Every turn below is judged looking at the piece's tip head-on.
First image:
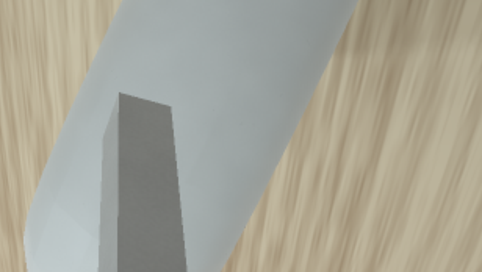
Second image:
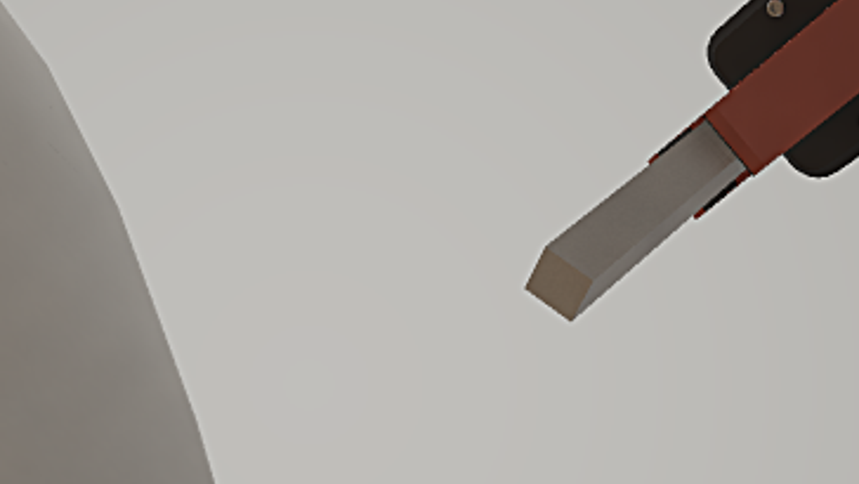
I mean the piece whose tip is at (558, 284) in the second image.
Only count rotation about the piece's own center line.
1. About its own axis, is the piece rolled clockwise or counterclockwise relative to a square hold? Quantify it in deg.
counterclockwise, 19°

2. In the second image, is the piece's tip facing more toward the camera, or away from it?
toward
